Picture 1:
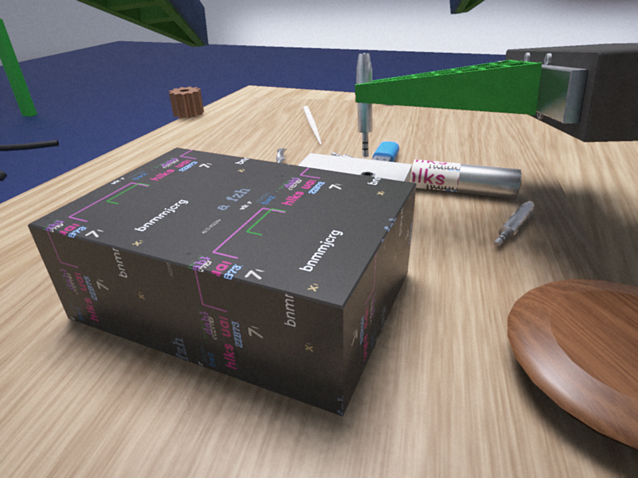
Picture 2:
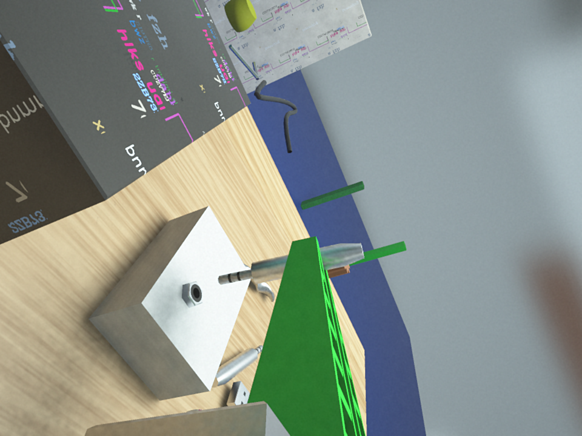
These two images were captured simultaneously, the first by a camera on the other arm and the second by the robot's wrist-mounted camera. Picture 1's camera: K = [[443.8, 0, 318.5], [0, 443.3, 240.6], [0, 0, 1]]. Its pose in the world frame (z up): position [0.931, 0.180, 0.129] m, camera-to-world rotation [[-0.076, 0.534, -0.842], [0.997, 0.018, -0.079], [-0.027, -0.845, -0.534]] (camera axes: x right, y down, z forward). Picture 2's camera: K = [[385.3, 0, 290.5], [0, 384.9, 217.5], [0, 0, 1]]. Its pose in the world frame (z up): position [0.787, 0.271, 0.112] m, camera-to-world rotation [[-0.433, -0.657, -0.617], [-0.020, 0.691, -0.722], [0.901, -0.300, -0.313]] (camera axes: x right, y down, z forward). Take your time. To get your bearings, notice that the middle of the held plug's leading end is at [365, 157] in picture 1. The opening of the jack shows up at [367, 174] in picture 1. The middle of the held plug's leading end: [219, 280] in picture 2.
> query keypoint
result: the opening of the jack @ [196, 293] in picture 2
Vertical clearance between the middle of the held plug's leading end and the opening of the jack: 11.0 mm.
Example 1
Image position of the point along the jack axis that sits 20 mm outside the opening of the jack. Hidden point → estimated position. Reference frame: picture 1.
[368, 140]

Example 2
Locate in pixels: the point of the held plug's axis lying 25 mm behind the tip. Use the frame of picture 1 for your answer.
[364, 110]

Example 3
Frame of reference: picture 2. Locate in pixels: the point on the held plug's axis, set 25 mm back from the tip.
[284, 266]

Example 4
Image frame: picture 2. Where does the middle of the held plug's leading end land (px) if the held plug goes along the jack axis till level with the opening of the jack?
[194, 287]

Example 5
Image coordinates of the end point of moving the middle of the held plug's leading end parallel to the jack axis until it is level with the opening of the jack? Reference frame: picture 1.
[364, 175]

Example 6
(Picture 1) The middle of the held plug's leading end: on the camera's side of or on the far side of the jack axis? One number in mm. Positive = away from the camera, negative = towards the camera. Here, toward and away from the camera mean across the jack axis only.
-1.7

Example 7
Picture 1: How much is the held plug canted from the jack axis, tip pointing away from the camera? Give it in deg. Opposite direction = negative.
-9

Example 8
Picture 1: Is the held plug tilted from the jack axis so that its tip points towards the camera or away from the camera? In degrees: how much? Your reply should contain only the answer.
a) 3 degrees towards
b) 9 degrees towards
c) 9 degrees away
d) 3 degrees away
b

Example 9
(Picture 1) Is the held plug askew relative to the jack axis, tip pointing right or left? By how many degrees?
3 degrees right

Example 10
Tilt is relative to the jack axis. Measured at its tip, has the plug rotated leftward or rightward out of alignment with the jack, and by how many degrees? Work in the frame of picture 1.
Rightward, 3°
